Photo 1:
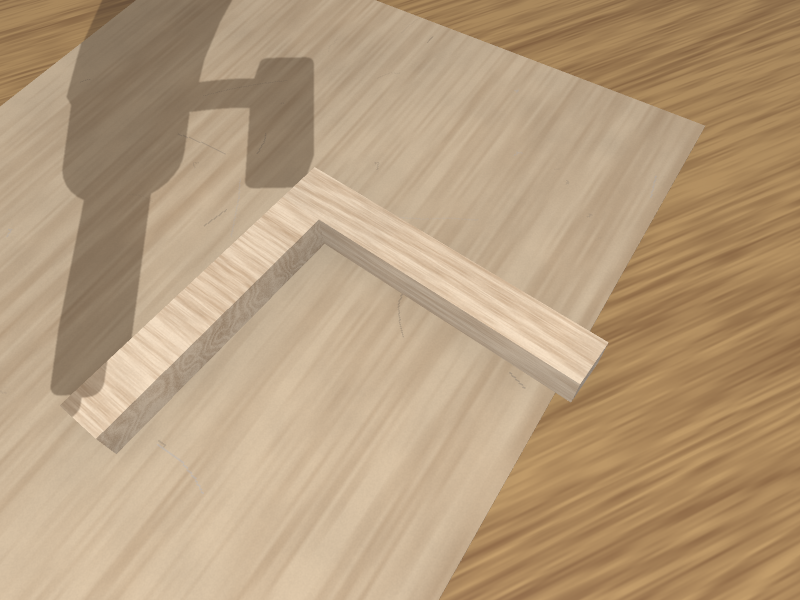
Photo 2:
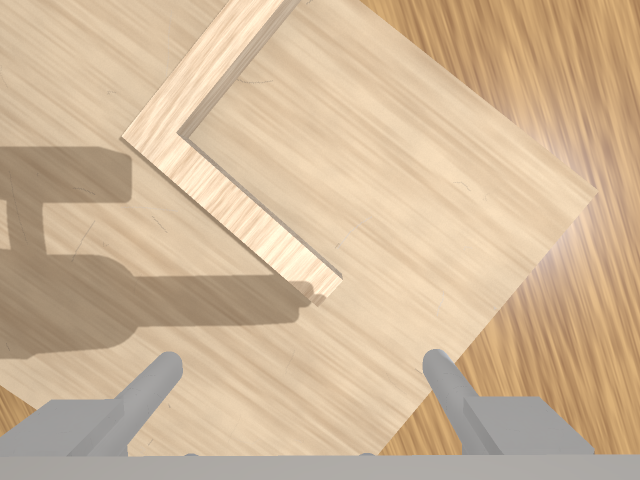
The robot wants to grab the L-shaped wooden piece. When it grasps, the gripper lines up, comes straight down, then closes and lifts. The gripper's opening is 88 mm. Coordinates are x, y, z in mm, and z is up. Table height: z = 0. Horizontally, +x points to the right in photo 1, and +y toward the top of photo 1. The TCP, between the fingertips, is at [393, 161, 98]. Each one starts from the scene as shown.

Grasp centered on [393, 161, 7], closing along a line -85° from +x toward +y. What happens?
It slips out as the fingers close.

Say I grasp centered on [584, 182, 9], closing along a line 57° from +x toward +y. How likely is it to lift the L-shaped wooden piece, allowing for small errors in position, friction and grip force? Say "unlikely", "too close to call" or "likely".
likely

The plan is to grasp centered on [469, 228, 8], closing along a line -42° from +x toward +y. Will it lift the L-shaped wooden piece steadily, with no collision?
Yes.

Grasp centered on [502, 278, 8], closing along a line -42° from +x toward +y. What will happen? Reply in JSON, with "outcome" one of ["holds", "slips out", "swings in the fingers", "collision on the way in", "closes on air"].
{"outcome": "closes on air"}

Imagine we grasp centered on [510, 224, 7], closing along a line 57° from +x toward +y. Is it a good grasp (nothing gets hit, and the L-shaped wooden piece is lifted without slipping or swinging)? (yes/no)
yes

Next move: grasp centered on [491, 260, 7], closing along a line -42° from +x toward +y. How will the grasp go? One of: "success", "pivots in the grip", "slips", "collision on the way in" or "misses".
collision on the way in

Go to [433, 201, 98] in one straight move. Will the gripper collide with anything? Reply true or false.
false

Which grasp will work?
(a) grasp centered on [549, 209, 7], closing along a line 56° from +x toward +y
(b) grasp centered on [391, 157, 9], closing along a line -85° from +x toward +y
(a)

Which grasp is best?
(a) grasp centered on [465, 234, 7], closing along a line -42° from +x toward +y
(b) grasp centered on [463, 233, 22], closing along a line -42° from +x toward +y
(a)

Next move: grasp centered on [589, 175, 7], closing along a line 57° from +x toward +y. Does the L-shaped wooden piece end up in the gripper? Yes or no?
Yes
